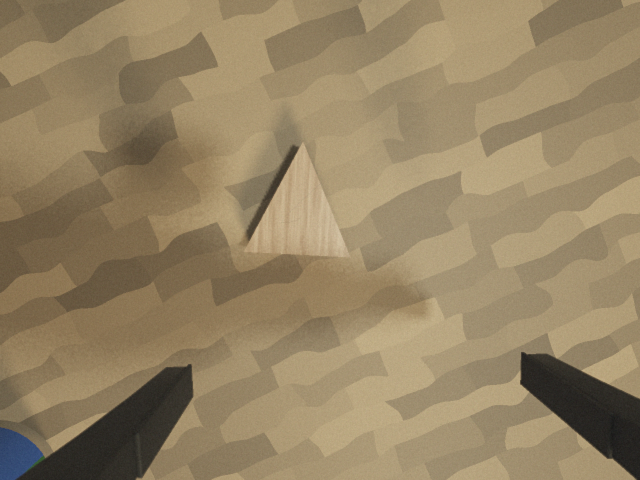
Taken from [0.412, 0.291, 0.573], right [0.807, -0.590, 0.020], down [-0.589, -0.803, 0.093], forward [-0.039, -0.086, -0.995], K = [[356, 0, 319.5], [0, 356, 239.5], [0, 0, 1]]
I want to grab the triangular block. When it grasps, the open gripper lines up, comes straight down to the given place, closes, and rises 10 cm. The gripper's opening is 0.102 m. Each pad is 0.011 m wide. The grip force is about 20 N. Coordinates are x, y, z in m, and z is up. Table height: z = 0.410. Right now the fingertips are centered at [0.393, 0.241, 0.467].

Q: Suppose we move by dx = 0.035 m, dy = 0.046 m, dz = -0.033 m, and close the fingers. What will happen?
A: The fingers miss it, and close on air.

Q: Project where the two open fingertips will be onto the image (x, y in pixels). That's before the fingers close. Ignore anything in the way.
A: [219, 194] and [480, 187]

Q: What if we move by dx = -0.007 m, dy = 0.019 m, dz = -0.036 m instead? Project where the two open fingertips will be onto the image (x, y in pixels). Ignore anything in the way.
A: [179, 311] and [430, 303]

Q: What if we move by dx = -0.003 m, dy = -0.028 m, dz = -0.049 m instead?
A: [261, 380] and [485, 371]

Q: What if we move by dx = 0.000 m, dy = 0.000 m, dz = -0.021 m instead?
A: [212, 352] and [487, 342]

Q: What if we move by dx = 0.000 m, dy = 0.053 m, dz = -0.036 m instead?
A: [140, 233] and [397, 226]

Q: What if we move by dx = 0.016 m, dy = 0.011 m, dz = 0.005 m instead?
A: [206, 328] and [555, 316]

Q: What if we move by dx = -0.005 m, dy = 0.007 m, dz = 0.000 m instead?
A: [165, 372] and [493, 360]

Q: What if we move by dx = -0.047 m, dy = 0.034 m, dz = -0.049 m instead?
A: [99, 328] and [328, 321]

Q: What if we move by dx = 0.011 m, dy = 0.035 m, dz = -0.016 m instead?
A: [172, 261] and [466, 252]
